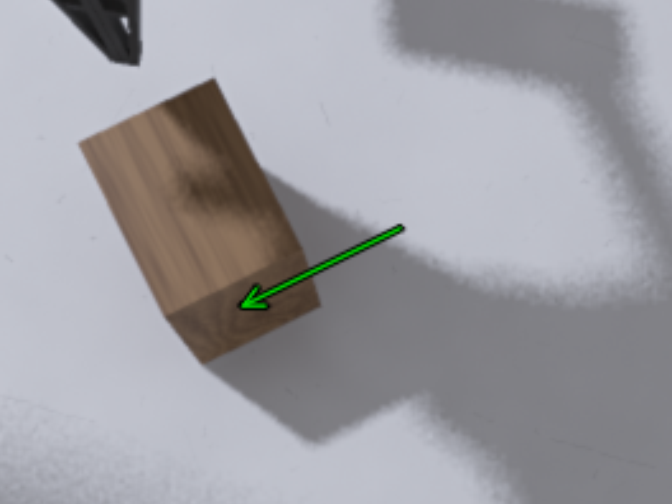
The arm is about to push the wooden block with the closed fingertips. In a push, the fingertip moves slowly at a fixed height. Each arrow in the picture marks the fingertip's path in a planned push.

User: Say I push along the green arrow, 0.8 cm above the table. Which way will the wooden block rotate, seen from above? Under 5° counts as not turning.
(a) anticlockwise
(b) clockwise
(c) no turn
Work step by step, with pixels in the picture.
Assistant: The push goes from [400, 228] to [243, 305].
In the picture, it goes mostly left.
The center of mass is at [207, 229]. Projected to the push's height, it's at [218, 251].
The push's line passes below the center of mass.
Pushing left, below the center of mass, turns it clockwise.
Answer: b
